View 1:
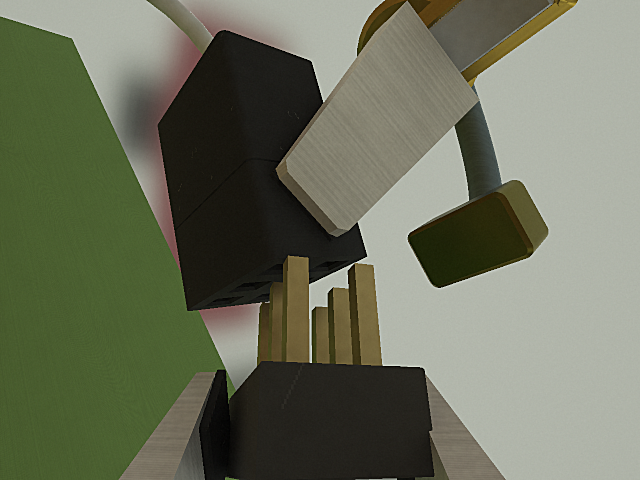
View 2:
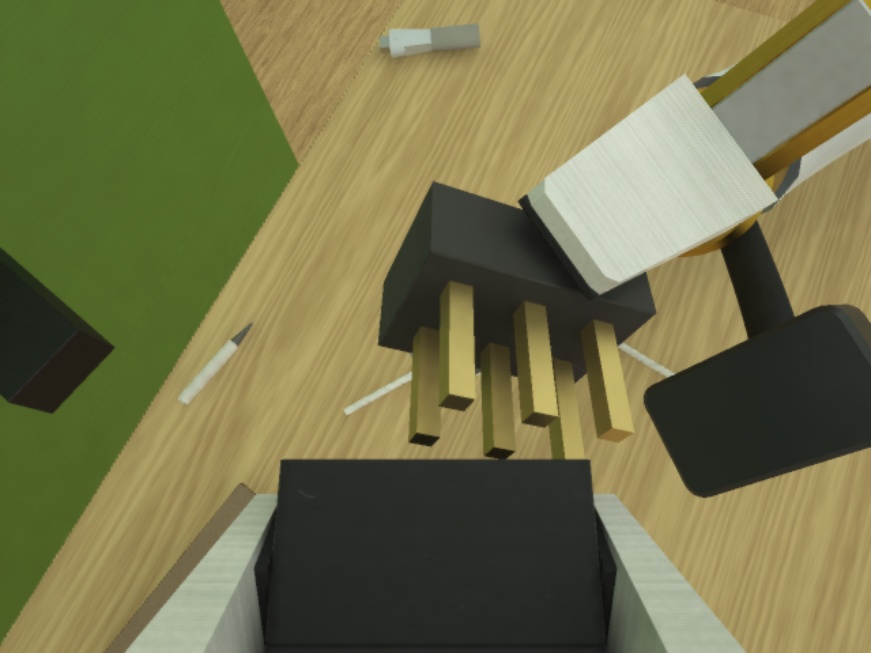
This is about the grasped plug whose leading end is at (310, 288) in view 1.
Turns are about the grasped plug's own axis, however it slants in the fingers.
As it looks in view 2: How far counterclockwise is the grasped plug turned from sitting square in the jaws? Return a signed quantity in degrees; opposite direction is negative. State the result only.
16
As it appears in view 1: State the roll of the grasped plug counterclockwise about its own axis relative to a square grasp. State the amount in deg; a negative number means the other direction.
-16
